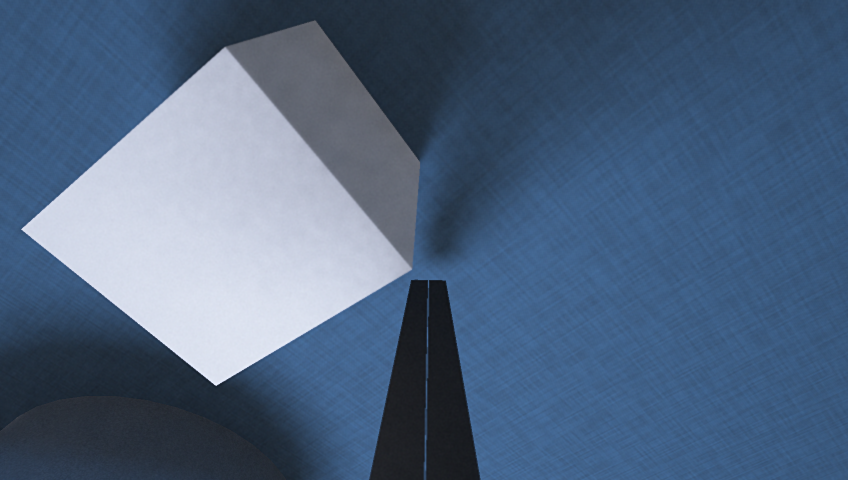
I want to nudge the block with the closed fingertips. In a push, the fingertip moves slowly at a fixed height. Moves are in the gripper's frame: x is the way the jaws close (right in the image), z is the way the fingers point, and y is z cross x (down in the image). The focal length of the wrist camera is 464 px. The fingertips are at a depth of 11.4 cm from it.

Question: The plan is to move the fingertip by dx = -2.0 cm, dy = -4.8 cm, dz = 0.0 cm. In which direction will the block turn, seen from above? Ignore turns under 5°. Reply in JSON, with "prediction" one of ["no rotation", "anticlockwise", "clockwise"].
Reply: {"prediction": "anticlockwise"}
